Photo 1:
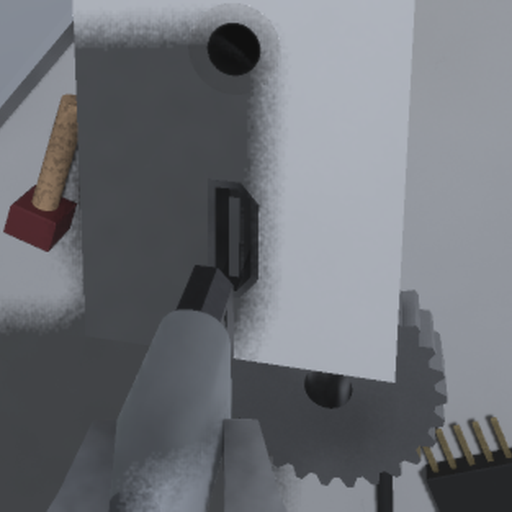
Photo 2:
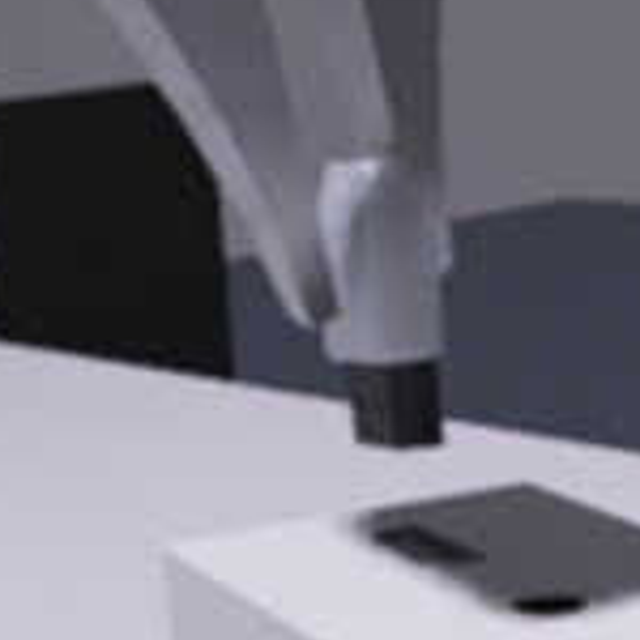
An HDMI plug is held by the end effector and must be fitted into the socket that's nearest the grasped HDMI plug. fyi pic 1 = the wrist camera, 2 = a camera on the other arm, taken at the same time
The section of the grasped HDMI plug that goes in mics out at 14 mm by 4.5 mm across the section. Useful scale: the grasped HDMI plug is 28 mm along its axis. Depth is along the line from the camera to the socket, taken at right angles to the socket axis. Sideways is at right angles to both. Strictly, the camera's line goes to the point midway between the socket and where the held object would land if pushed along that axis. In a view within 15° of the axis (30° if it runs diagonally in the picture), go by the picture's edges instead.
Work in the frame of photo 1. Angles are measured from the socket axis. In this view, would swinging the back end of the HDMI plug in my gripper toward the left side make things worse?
No
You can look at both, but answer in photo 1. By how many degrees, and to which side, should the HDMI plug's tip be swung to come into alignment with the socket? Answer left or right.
2 degrees, right
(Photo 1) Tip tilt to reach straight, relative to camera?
5° away from the camera.
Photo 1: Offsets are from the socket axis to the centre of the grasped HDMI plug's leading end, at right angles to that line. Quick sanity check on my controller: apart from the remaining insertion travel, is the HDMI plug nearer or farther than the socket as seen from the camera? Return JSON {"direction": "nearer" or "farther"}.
{"direction": "farther"}
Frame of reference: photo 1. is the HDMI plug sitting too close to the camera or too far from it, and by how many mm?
too far from the camera, 5 mm
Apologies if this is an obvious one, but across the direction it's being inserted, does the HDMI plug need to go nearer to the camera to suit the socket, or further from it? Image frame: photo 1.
nearer
